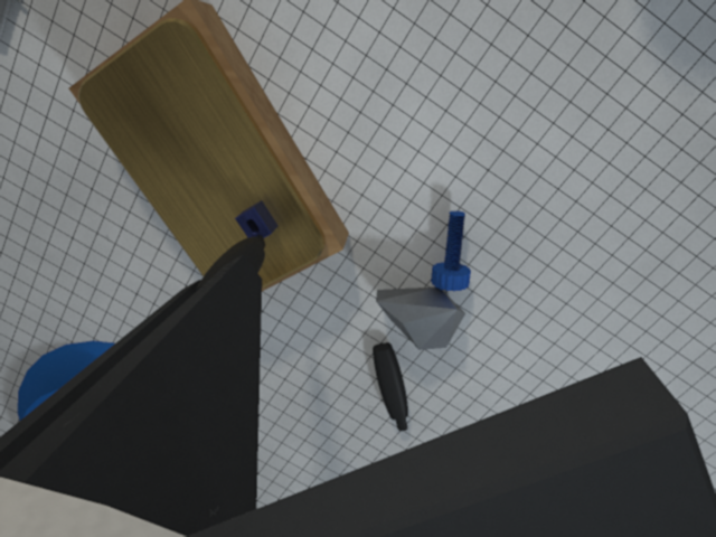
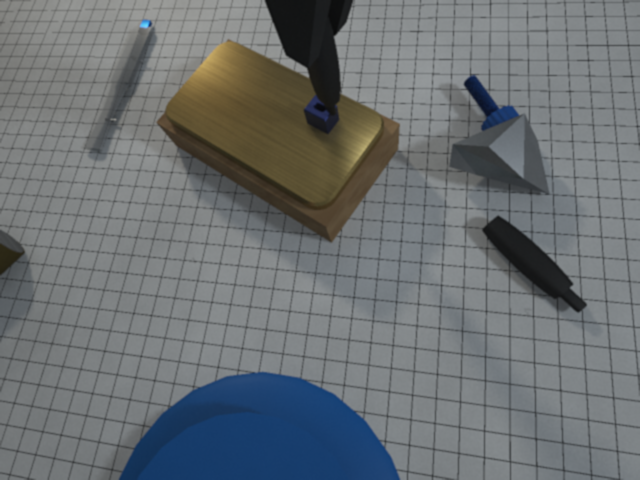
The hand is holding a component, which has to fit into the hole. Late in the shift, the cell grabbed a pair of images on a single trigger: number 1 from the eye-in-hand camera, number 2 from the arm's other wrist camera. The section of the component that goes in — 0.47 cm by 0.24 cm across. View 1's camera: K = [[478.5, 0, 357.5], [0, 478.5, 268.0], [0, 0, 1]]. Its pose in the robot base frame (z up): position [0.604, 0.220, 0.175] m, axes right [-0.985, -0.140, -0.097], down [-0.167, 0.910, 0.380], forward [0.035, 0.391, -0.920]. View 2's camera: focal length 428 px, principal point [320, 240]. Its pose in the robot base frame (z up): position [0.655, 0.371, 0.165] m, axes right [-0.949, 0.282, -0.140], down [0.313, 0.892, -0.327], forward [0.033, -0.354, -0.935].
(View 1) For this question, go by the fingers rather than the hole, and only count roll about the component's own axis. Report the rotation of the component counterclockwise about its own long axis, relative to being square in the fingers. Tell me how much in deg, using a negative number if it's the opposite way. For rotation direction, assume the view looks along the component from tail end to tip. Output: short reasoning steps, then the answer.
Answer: Across its tip, its midline runs from [259, 235] to [263, 246]
Square in the fingers, that would run from [257, 235] to [264, 246]
So it's rolled about 16° clockwise
So: -16
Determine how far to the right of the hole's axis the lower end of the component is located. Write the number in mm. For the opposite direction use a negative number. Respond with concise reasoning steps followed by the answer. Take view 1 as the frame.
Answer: Tip at [261, 240], hole at [252, 226]
Gap along the axis ≈ 0.8 mm
Pushed straight in, it lands at [262, 240]
Its miss has a component of 8.2 px right
Scale that way ≈ 3.06 px/mm
Offset = 8.2 / 3.06 = 2.7 mm
So: 2.7
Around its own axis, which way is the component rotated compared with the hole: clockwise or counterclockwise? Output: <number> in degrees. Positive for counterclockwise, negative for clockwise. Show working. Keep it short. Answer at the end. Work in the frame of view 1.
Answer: Across its tip, its midline runs from [259, 235] to [263, 246]
Matched to the hole, that would run from [257, 235] to [264, 246]
So it's rolled about 16° clockwise
So: -16
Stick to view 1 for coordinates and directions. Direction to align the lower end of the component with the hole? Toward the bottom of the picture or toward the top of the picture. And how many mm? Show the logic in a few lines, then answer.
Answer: Tip at [261, 240], hole at [252, 226]
Gap along the axis ≈ 0.8 mm
Pushed straight in, it lands at [262, 240]
Its miss has a component of 13.3 px toward the bottom of the picture
Scale that way ≈ 3.0 px/mm
Offset = 13.3 / 3.0 = 4.4 mm
So: Up, 4.4 mm
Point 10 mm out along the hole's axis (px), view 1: [242, 236]
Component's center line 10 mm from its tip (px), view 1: [251, 251]
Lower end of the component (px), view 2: [331, 111]
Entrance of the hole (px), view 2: [320, 107]
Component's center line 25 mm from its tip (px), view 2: [322, 62]
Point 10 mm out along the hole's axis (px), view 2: [315, 89]
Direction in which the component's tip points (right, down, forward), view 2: [0.14, 0.33, 0.93]
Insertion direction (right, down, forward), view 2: [0.14, 0.33, 0.93]
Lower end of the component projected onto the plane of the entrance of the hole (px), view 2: [331, 113]
